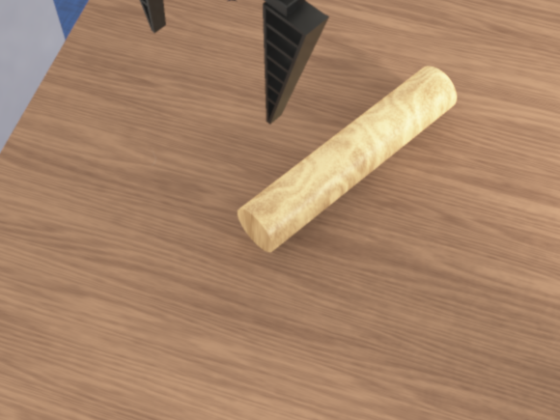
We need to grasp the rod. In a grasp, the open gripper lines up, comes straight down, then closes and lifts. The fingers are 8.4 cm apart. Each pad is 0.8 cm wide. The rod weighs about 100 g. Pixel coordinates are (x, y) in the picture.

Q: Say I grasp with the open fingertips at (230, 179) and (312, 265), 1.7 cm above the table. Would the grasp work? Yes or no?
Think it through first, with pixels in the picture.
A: Way in: clear.
The fingers overlap it by 1.8 cm from their tips.
Width at the pads: 3.5 cm
Once gripped, the pads press on it head-on.
Weight: about 100 g
Center of mass: (351, 155), 7.7 cm horizontally from the middle of where it's gripped
The pads can hold that.
Answer: Yes
